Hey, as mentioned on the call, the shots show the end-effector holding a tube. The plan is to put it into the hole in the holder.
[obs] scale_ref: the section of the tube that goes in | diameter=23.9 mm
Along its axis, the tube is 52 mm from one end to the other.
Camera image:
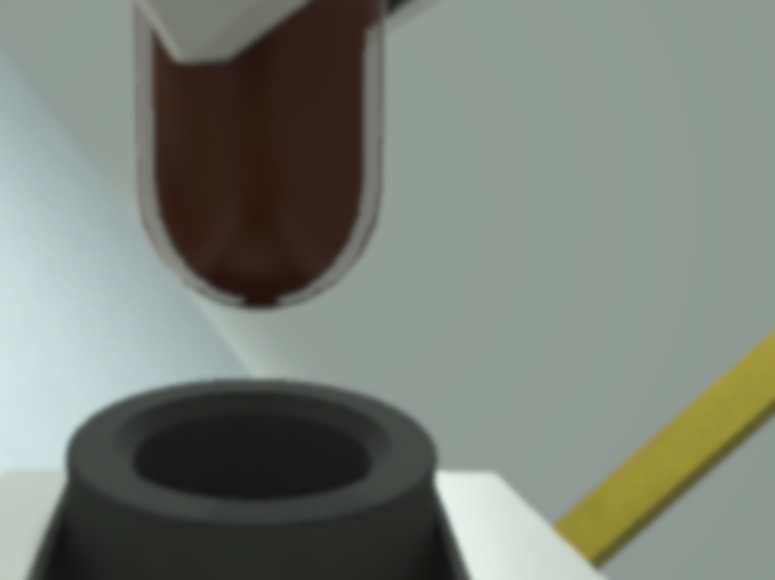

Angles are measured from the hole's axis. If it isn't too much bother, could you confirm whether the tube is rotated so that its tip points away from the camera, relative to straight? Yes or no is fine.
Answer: No
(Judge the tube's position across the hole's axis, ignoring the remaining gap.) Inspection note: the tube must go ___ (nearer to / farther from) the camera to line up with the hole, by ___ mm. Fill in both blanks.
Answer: Farther from, 3.7 mm
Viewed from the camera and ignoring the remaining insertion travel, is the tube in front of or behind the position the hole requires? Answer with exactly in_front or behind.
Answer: in_front
